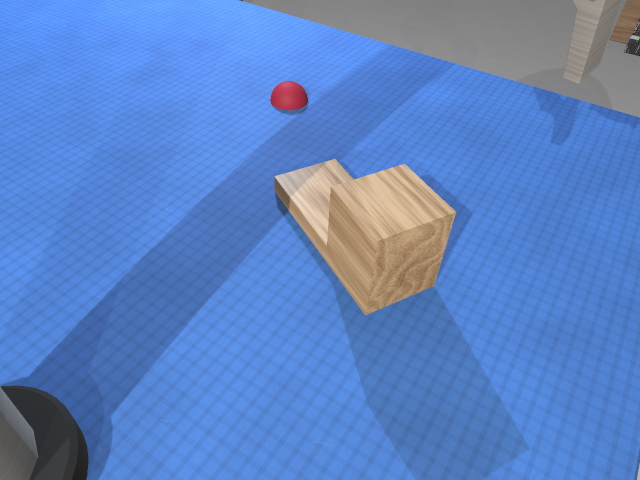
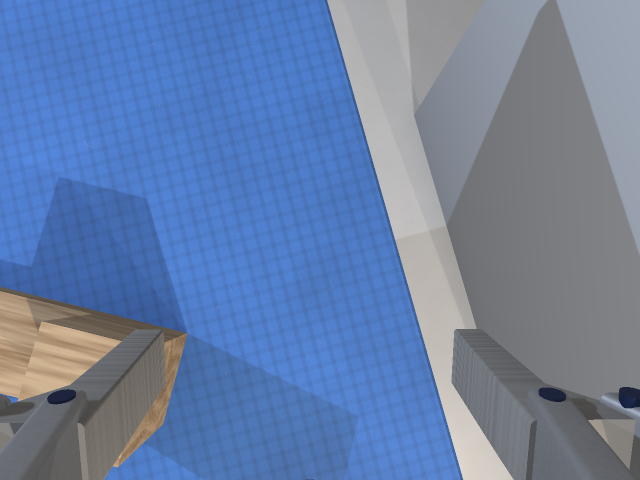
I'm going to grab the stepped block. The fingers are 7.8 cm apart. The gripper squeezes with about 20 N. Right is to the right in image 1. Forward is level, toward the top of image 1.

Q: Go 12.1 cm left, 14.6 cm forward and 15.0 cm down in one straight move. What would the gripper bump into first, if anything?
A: The stepped block
